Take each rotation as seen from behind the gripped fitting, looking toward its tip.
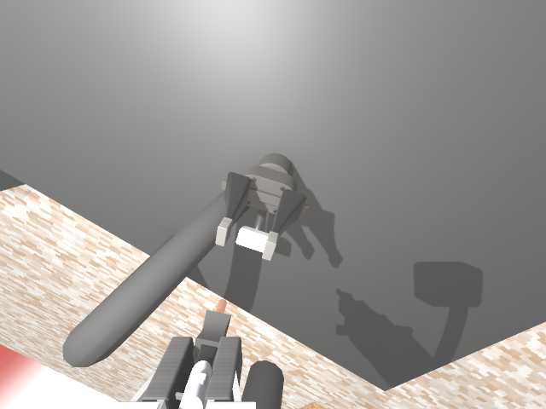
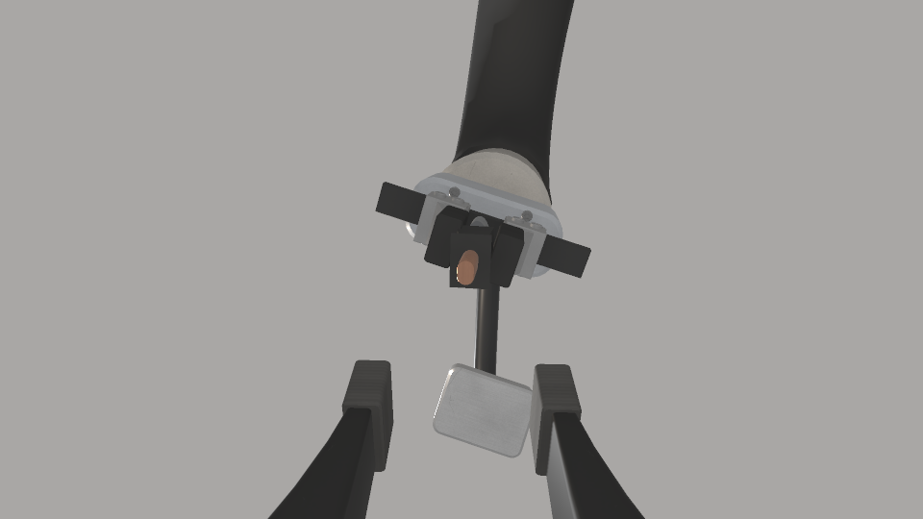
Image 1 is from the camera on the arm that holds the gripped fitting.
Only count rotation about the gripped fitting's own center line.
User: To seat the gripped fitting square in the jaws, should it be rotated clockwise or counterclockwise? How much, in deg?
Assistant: 15° counterclockwise

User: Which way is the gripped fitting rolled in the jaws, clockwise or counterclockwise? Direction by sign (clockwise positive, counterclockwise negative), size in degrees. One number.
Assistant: 15

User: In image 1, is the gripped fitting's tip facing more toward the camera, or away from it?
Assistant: Away
